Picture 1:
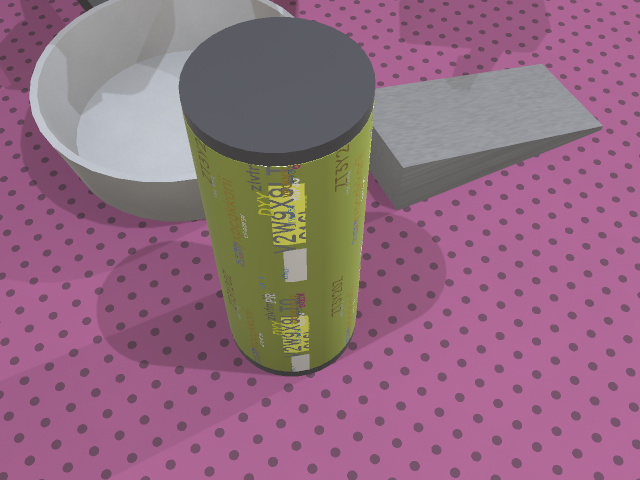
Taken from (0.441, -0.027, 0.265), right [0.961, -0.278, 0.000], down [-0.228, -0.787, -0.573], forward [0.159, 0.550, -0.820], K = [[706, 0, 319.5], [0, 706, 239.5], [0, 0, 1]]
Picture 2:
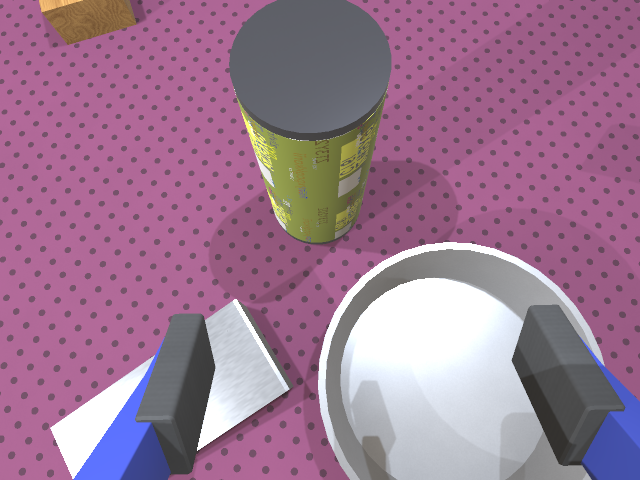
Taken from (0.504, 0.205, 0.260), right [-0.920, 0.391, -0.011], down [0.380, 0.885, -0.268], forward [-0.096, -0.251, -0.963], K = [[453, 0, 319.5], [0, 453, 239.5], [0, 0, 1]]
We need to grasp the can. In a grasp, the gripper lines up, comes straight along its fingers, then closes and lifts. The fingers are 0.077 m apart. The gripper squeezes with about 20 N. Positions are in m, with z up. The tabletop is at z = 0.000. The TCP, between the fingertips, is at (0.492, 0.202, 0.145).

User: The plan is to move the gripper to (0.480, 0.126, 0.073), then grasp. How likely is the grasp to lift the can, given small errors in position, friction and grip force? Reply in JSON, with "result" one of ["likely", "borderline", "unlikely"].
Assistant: {"result": "borderline"}

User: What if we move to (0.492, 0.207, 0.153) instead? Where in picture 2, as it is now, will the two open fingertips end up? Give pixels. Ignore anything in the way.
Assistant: (208, 358) and (543, 350)

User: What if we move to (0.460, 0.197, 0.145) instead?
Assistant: (317, 272) and (614, 264)
